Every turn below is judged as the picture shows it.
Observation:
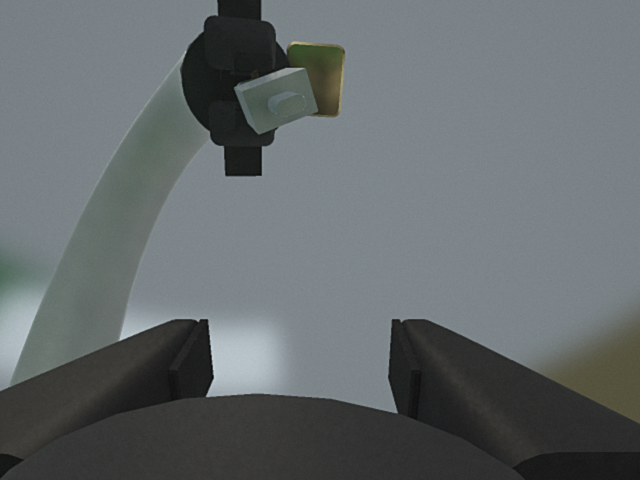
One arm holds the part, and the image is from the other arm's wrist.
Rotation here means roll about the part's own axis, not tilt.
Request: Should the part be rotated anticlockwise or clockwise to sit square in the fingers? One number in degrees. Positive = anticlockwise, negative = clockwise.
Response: -22
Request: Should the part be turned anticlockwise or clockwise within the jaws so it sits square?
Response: Clockwise
